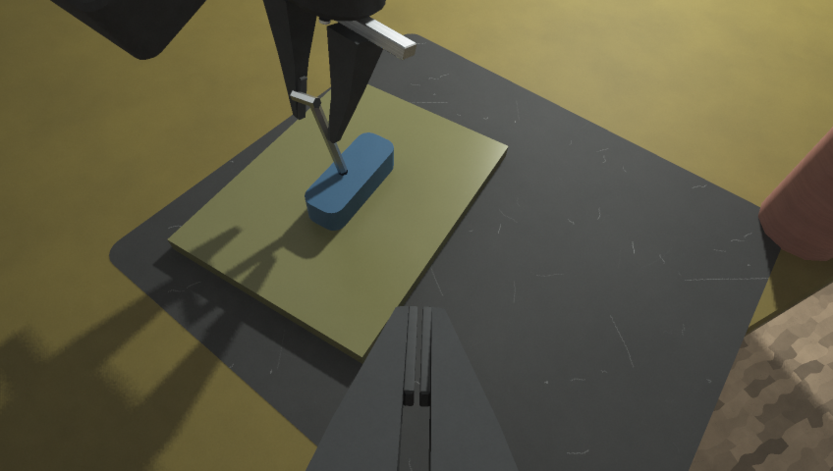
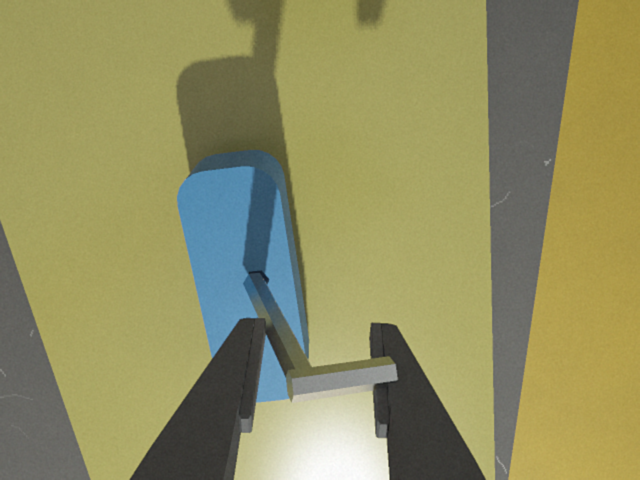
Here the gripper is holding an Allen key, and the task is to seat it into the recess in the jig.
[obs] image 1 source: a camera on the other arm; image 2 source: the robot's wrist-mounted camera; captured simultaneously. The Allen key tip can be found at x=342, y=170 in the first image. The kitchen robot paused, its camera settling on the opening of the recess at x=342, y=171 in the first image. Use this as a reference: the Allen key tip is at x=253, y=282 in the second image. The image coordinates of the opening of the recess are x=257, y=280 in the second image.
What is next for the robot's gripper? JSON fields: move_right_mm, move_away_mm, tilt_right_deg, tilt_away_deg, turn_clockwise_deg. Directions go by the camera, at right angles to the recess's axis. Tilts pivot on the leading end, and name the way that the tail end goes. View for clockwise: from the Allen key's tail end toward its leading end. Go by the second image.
{"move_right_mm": 0.8, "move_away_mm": 0.3, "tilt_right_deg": -16, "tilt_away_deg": 7, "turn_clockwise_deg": -9}
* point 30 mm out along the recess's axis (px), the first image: x=338, y=135
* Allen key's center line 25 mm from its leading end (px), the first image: x=328, y=136
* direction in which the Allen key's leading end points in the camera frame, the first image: [0.21, 0.67, 0.71]
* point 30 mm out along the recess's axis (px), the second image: x=242, y=343
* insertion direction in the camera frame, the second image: [0.00, -0.37, 0.93]
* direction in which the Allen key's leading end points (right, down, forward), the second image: [-0.29, -0.32, 0.90]
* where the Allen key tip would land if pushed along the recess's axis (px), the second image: x=254, y=278
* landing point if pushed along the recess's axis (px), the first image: x=343, y=172
